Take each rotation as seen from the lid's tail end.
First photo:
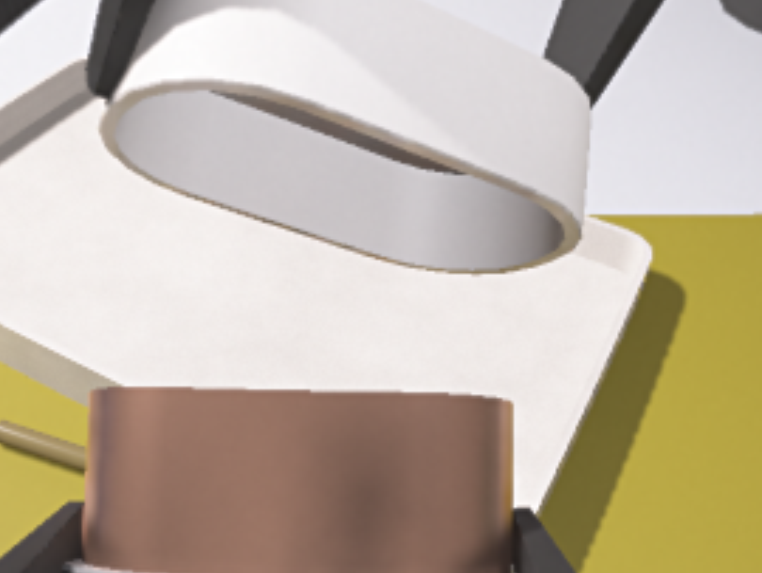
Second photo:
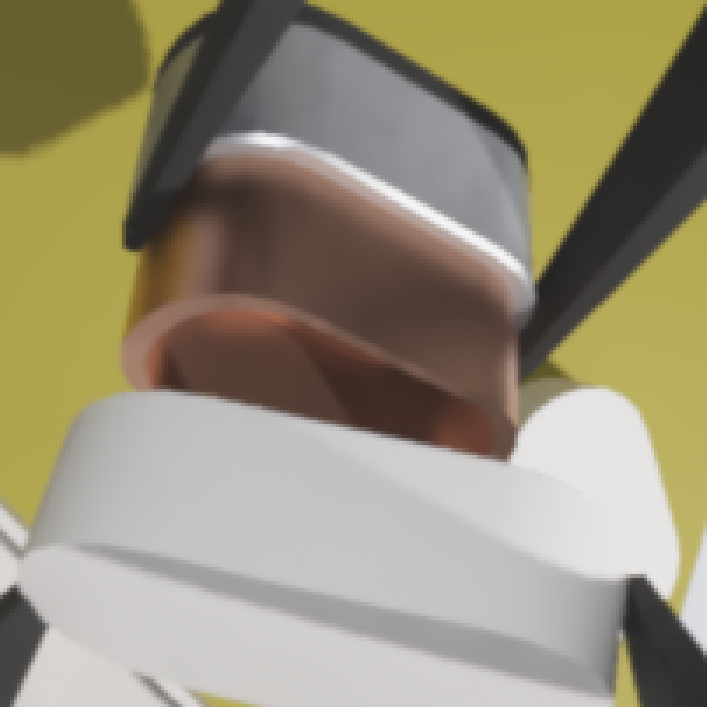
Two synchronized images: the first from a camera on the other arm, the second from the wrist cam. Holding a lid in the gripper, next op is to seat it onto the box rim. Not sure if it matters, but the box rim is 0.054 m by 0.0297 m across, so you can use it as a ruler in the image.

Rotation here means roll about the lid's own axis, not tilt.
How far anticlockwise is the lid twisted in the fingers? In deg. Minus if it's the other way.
-9

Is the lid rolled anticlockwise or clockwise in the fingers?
clockwise
